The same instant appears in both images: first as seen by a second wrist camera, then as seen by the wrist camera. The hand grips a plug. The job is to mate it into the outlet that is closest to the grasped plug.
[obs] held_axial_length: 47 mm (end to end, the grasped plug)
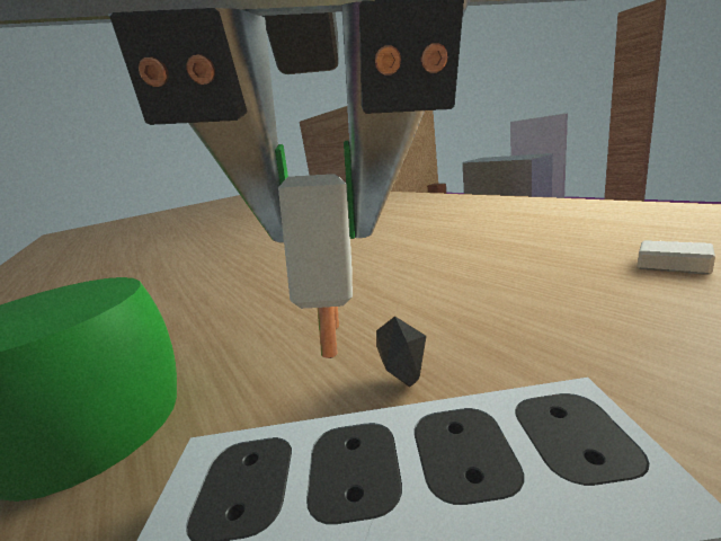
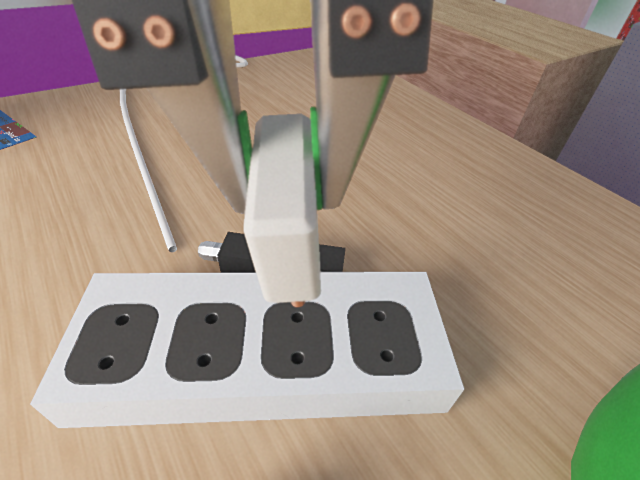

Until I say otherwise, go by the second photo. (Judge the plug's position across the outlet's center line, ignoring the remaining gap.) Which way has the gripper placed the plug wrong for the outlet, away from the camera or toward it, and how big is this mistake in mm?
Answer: Toward the camera, 4.5 mm.

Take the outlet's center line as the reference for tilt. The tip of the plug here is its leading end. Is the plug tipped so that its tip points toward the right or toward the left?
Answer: Its tip points toward the right.

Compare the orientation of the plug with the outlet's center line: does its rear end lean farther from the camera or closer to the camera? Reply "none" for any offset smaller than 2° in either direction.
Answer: Closer

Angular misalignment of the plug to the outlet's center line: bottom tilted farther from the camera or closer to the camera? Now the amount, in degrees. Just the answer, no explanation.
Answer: 6° farther

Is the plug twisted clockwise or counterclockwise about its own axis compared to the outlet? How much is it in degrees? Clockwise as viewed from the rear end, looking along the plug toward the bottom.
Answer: 0°

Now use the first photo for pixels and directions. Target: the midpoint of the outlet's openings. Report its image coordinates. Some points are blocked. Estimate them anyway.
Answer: (353, 466)

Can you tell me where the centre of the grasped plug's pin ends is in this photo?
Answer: (331, 340)

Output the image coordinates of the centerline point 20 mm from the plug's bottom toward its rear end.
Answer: (325, 275)

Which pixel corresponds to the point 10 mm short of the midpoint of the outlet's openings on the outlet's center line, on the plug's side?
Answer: (348, 442)

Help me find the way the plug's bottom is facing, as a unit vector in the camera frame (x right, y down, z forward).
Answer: [0.05, 0.97, 0.23]

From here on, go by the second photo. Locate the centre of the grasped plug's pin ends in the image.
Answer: (298, 275)

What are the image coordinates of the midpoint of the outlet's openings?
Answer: (297, 336)

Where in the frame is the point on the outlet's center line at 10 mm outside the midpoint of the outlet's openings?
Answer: (297, 322)

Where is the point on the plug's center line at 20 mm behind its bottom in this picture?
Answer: (292, 235)

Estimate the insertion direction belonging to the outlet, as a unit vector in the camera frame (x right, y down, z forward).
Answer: [-0.07, 0.71, 0.70]

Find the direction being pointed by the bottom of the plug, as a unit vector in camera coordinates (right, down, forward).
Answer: [0.02, 0.63, 0.77]

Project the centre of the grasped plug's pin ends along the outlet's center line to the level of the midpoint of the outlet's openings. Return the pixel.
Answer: (297, 346)

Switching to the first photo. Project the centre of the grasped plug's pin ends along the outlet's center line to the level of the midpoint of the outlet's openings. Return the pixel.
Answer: (353, 454)

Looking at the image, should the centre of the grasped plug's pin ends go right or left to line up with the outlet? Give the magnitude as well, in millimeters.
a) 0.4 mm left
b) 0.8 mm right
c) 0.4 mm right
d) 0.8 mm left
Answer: d
